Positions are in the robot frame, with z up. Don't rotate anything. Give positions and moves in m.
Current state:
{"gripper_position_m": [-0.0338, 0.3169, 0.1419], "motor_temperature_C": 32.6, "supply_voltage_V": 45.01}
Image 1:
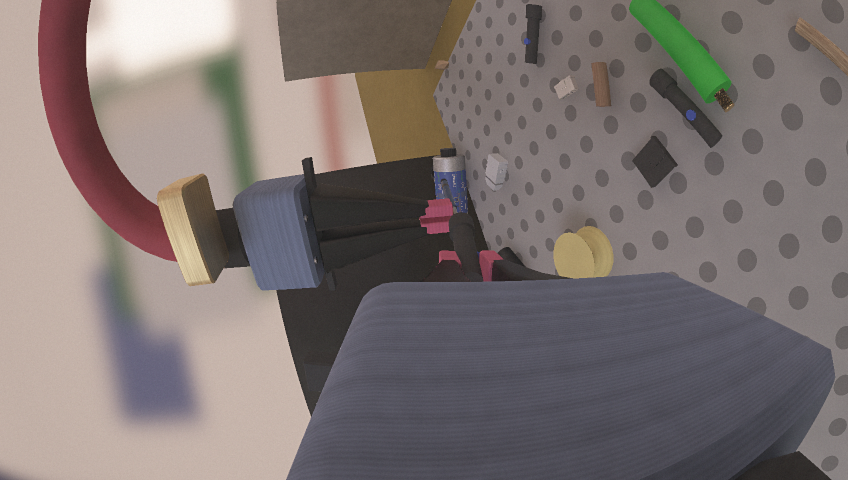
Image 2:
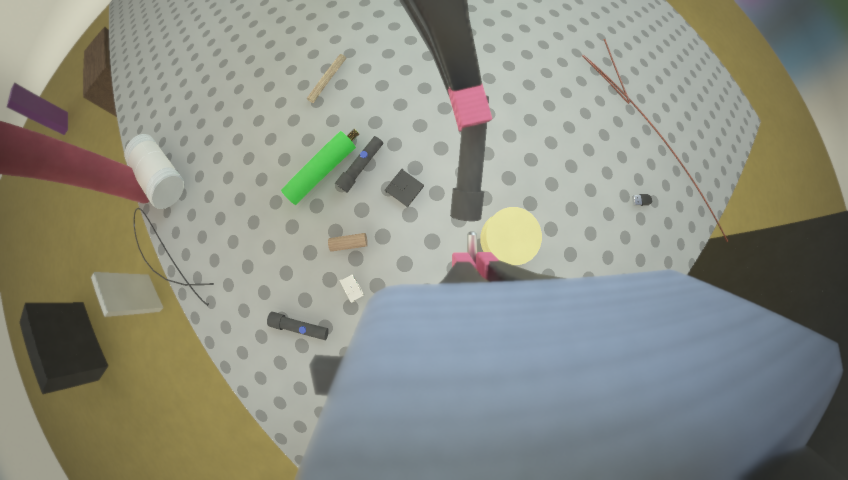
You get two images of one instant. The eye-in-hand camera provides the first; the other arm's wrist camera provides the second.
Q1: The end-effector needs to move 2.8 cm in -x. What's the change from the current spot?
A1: [-0.0280, 0.0000, 0.0000]
